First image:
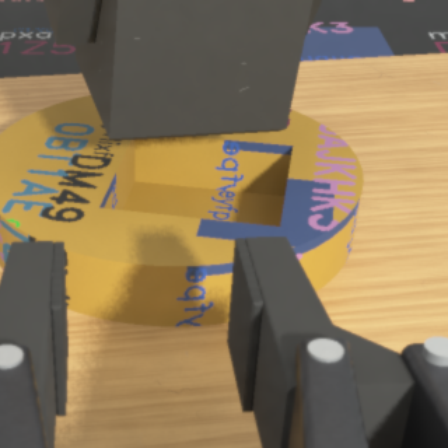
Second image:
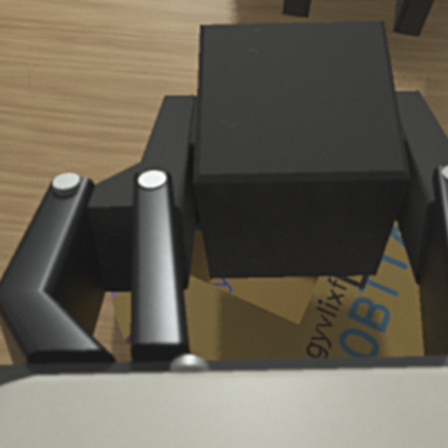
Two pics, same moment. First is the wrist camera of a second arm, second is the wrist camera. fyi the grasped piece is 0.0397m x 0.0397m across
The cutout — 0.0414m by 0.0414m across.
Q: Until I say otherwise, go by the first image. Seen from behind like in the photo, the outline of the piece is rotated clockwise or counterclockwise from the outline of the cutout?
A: counterclockwise
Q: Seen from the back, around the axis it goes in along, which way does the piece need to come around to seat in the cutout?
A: Clockwise
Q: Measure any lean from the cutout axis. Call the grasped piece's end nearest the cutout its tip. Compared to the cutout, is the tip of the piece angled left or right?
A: Left.
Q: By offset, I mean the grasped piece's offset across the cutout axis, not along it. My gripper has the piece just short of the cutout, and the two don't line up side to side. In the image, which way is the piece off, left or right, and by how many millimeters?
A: Left, 7.1 mm
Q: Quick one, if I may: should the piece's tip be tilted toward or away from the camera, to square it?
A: Toward
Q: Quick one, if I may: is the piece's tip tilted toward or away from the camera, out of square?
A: Away
